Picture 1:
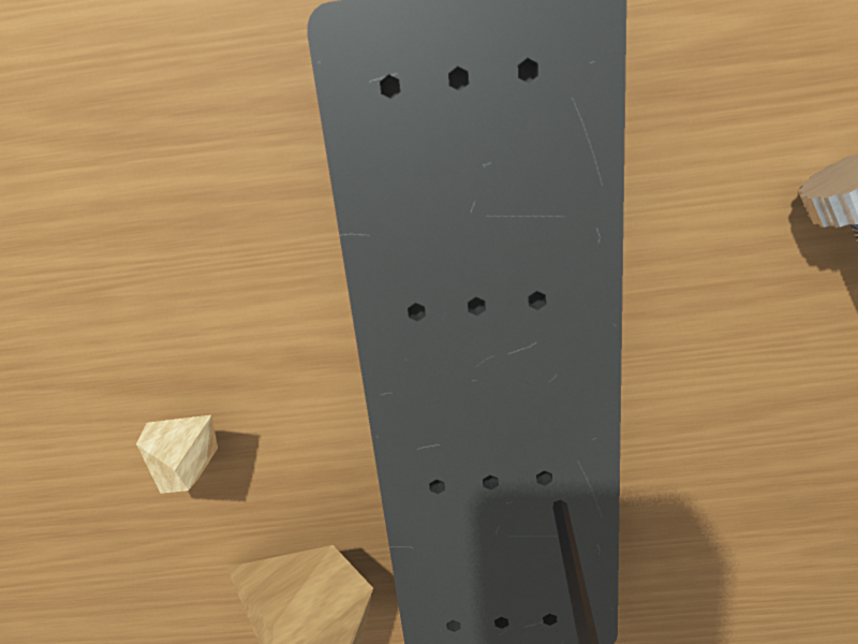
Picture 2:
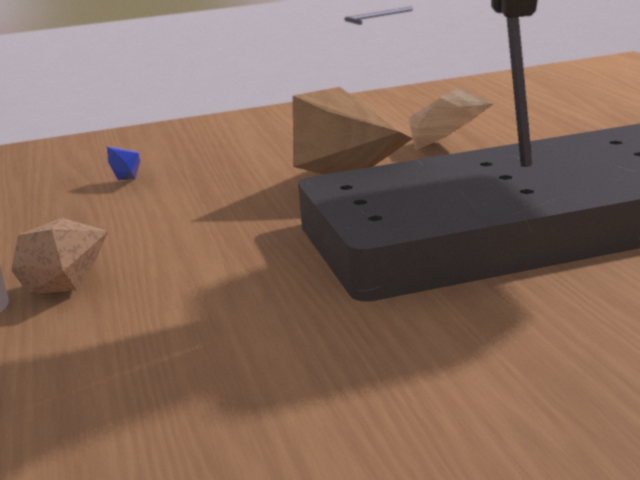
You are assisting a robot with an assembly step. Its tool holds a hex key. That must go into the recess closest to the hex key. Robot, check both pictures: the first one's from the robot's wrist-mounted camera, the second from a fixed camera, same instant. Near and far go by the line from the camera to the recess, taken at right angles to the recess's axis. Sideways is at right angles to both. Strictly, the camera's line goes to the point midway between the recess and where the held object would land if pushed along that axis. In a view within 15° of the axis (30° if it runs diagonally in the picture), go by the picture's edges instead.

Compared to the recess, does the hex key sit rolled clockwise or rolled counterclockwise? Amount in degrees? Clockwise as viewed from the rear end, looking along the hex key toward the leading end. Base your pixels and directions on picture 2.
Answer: clockwise, 6°
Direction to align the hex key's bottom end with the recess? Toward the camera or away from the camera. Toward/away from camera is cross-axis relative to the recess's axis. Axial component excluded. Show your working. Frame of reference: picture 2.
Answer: Picture 2: leading end at (526, 165), recess at (526, 191)
Picture 1: leading end at (559, 504), recess at (544, 478)
Let g be the gap along the axis, d the offset away from picture 2's camera, and s the offset to the right in picture 2
s ≈ -0.2 mm
In picture 2 it looks 6.8 mm out along the axis: 0.93 g + 0.36 d = 6.8
In picture 1 it looks 6.0 mm out along the axis: 0.6 g - 0.53 d - 0.6 s = 6.0
Solving: g = 8.1 mm, d = -2.0 mm
Final answer: away
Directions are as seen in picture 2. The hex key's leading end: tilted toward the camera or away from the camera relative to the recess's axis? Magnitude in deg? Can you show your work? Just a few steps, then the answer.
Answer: Leading end at (526, 165)
30 mm back along its center line: (515, 50)
If it were straight, that would be at (529, 50)
The difference has a component of 0.7 px away from the camera
At about 0.88 px/mm, that's 0.7 / 0.88 = 0.8 mm
Its rear end leans asin(0.8 / 30) = 2° that way, so its leading end points toward the camera
Final answer: toward, 2°
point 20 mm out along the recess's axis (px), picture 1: (565, 541)
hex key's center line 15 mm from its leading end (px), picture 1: (571, 562)
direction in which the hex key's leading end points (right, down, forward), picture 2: [0.17, 0.92, 0.35]
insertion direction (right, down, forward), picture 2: [0.07, 0.91, 0.40]
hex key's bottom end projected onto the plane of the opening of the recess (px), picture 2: (525, 194)
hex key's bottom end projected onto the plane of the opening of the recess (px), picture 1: (551, 481)
